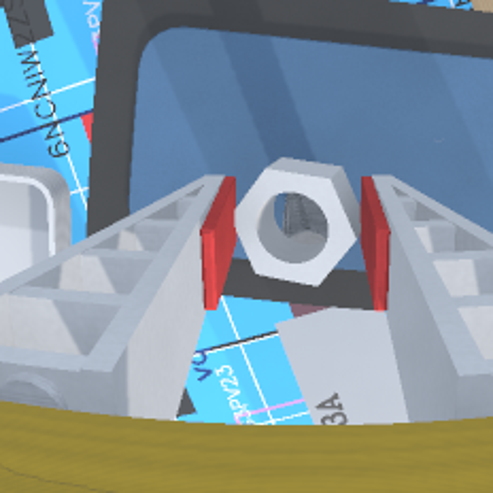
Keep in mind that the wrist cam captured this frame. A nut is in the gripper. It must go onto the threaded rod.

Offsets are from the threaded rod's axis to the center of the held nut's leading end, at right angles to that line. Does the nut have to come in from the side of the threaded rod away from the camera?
No
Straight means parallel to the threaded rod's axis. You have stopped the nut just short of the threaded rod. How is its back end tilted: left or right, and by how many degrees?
Left, 14.3°
